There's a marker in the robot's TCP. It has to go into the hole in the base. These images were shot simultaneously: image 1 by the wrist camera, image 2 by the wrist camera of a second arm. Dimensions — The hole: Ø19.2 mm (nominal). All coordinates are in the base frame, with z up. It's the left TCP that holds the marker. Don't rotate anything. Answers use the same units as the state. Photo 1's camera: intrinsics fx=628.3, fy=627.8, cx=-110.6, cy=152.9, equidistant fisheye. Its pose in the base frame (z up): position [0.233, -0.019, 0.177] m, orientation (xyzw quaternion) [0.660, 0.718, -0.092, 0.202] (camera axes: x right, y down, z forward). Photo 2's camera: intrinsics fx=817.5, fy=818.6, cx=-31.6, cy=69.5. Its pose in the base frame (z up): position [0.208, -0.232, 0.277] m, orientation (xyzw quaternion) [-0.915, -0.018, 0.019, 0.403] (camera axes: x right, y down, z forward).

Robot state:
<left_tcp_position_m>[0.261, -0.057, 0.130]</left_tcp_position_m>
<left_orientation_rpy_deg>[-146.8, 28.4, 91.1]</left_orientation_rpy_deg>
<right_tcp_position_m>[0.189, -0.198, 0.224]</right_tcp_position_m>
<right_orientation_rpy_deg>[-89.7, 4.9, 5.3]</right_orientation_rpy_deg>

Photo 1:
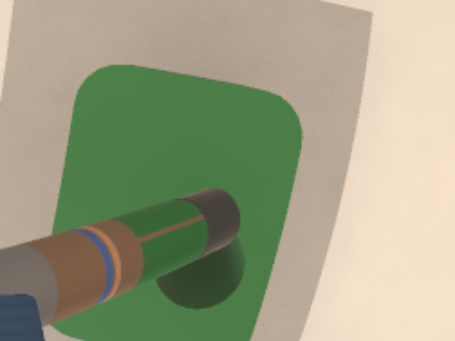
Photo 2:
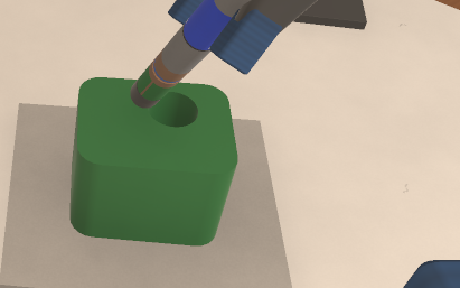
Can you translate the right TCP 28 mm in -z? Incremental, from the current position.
[0.000, 0.000, -0.028]
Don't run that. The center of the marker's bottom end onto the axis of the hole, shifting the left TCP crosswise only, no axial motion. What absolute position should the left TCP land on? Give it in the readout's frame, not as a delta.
[0.273, -0.058, 0.130]
